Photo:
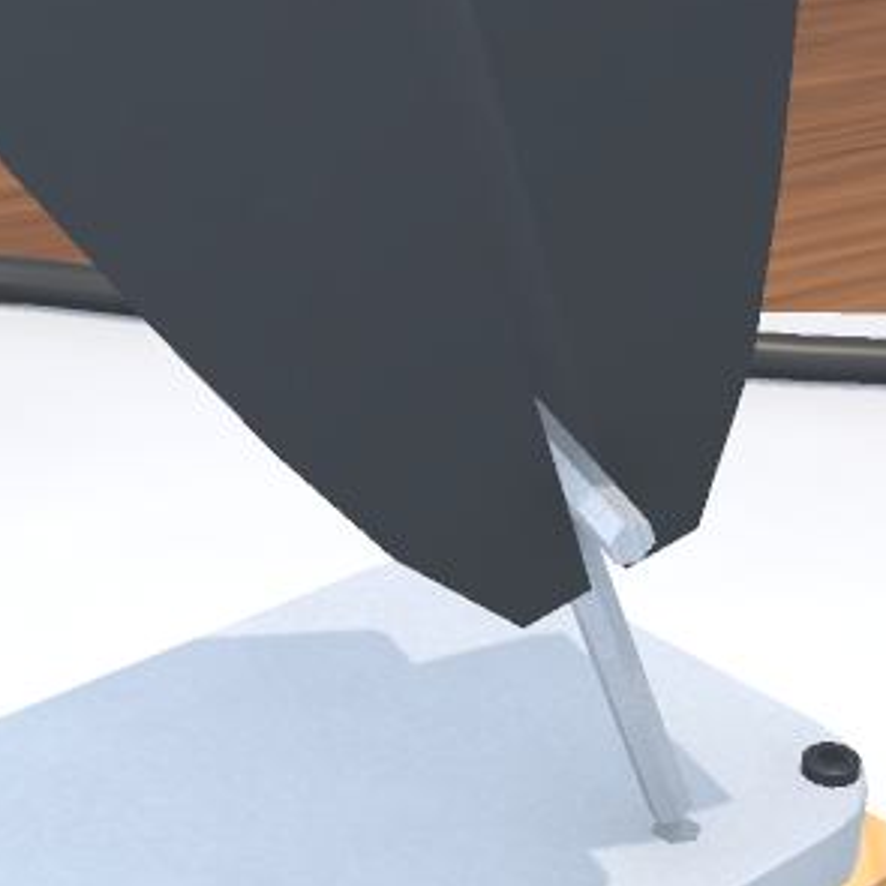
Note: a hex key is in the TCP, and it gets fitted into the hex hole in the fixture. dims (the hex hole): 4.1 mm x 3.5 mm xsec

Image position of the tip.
(671, 809)
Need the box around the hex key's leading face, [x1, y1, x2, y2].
[651, 793, 691, 825]
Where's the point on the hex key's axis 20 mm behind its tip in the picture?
(606, 633)
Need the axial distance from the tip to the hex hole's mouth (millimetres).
1.9 mm
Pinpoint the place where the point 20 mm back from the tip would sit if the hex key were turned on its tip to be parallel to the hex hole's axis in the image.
(689, 579)
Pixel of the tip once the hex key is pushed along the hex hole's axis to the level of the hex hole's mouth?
(670, 829)
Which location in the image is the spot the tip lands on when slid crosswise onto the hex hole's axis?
(678, 809)
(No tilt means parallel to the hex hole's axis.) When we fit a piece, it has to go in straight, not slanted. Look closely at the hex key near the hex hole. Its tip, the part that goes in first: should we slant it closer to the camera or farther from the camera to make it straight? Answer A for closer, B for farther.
A
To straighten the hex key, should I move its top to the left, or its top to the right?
Top to the right
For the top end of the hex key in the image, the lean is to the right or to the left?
left
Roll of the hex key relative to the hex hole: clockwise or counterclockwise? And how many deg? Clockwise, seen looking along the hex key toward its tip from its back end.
Unclear from this view: somewhere between 39.0 degrees clockwise and 10.0 degrees clockwise. I'd look again from closer, or from another side.
